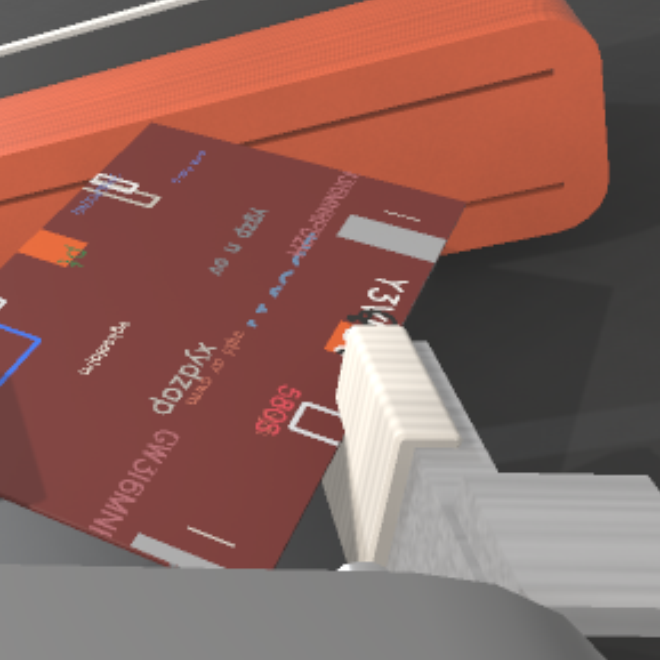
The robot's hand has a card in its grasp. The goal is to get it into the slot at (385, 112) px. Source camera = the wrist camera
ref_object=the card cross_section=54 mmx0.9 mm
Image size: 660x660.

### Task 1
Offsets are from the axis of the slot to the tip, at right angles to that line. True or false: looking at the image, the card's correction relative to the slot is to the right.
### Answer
True
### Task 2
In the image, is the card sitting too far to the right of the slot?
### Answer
No
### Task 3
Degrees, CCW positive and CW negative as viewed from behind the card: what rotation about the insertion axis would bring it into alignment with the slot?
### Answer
20°
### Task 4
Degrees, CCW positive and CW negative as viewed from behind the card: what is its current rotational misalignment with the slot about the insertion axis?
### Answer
-20°
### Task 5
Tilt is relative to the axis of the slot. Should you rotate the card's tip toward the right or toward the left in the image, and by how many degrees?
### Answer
Toward the left, 21°
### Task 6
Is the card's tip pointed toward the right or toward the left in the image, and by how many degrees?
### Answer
Toward the right, 21°
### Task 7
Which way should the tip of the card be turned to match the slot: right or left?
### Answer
Left
